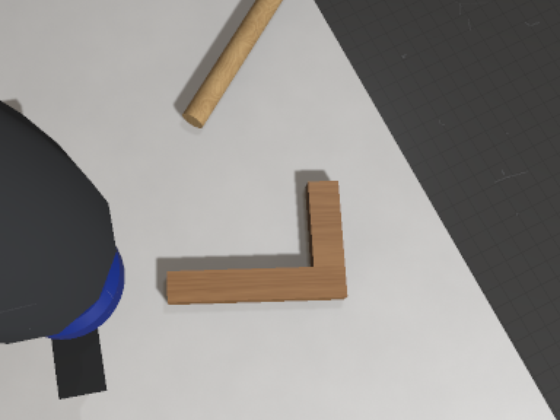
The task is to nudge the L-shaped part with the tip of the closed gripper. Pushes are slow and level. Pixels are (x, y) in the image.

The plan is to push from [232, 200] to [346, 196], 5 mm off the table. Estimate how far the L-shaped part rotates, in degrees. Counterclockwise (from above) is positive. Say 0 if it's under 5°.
-26
